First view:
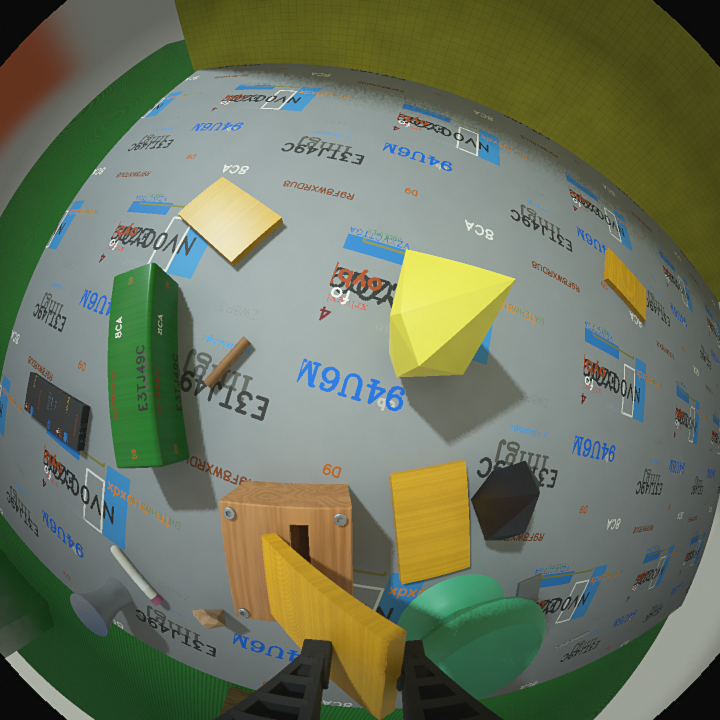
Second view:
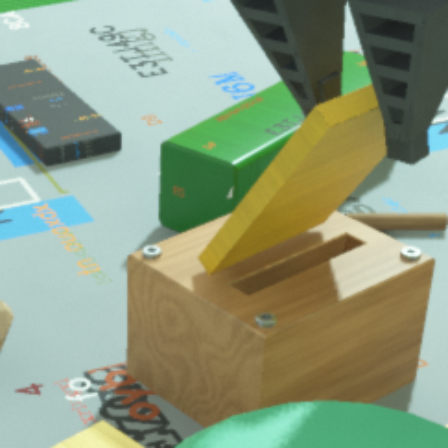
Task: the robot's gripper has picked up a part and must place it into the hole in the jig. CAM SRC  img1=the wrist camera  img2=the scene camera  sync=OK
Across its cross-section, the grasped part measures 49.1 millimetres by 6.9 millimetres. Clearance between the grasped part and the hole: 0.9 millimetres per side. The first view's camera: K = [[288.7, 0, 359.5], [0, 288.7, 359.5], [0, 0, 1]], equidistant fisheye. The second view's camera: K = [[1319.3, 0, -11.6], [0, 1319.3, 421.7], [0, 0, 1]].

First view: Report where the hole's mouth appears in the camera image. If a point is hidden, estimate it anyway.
(301, 570)

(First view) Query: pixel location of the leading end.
(272, 576)

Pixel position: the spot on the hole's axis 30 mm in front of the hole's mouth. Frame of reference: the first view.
(294, 606)

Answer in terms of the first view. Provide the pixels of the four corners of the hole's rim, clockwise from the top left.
(289, 525), (308, 526), (313, 609), (296, 608)

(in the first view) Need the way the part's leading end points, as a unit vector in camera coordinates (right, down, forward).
[-0.64, 0.11, 0.76]

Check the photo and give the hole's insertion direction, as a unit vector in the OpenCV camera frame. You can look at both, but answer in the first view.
[-0.09, 0.18, 0.98]

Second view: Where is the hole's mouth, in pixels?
(299, 262)

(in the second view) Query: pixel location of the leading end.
(261, 240)

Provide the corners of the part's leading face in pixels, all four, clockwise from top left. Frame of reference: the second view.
(197, 258), (311, 206), (323, 223), (208, 275)

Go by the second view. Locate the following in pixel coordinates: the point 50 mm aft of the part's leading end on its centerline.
(335, 152)

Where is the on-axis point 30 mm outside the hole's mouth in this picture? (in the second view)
(307, 175)

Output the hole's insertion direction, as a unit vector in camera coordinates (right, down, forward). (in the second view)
[0.05, 0.80, 0.59]

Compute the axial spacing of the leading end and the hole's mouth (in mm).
2.9 mm

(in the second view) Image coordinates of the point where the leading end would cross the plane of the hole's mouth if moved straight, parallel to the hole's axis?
(261, 248)

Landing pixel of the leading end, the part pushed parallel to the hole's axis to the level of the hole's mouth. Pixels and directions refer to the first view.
(273, 573)

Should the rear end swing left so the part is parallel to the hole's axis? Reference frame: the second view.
yes

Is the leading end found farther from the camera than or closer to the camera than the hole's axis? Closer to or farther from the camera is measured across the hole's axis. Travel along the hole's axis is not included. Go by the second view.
farther

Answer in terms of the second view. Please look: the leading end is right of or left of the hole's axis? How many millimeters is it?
left, 12.2 mm

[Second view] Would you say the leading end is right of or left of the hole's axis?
left

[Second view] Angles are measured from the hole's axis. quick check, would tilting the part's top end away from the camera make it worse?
no

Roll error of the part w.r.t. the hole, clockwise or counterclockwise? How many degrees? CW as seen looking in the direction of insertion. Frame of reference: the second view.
0.0°
